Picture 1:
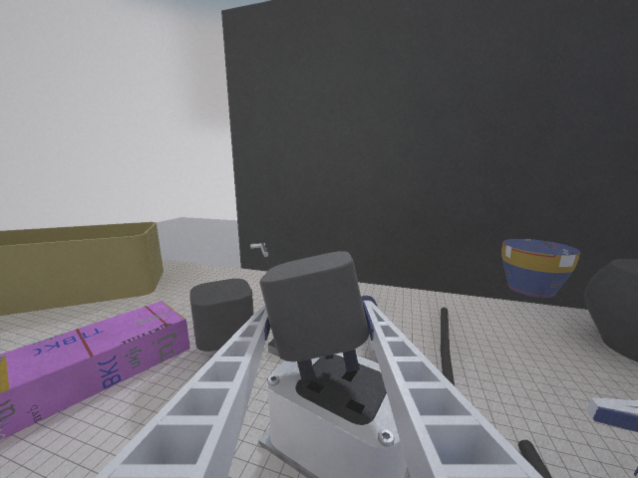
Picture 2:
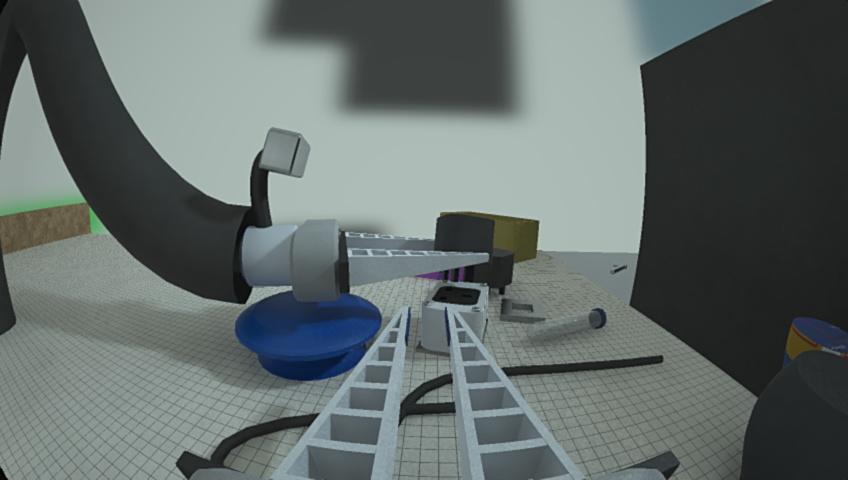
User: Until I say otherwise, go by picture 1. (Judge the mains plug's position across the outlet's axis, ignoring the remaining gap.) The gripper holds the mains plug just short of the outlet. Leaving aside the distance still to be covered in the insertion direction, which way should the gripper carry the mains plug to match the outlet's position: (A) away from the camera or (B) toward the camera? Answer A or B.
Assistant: B
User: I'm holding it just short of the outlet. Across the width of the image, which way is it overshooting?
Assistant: To the left.
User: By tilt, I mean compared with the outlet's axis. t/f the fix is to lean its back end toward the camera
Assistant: true
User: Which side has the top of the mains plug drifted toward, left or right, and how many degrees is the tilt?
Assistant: Left, 13°
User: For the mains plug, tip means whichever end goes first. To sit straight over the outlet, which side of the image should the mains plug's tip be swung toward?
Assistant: Left
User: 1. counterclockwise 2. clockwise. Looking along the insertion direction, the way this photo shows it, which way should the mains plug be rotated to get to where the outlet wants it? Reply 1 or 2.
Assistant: 2
